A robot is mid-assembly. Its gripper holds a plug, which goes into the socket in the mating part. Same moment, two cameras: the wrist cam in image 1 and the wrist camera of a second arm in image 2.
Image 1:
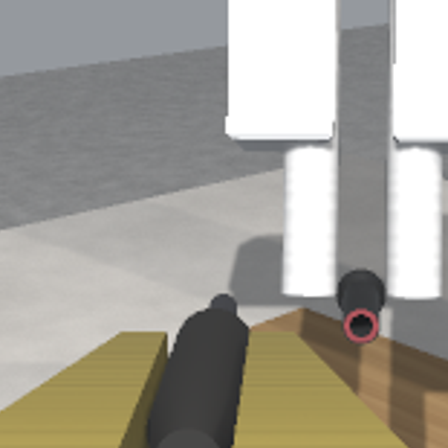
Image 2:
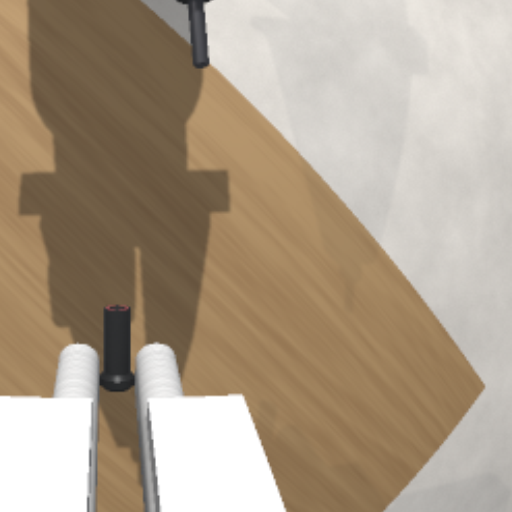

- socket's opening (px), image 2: (117, 307)
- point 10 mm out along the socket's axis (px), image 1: (361, 342)
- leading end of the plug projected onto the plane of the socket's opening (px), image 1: (260, 210)

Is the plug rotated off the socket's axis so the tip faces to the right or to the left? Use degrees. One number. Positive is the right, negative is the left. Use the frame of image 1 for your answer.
-3

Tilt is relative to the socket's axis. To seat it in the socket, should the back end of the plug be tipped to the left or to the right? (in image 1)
left
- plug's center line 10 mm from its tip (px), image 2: (198, 27)

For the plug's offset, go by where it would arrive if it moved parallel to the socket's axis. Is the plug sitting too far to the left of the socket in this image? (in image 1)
Yes

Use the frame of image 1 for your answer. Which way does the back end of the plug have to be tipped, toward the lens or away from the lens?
Away from the lens
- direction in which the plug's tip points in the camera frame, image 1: [0.00, -0.15, 0.99]
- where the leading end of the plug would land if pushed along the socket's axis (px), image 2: (200, 326)
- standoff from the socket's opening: 62.4 mm
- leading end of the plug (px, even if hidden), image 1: (223, 306)
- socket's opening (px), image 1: (361, 326)

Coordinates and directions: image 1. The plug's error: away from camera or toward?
Toward the camera.

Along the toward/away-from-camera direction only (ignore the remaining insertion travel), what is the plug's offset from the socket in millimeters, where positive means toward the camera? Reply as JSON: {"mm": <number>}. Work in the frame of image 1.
{"mm": 19.6}
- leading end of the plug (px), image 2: (201, 66)
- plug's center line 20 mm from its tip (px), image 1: (213, 351)
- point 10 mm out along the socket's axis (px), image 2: (117, 272)

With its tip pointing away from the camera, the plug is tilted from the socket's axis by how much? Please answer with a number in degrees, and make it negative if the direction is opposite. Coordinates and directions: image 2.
2
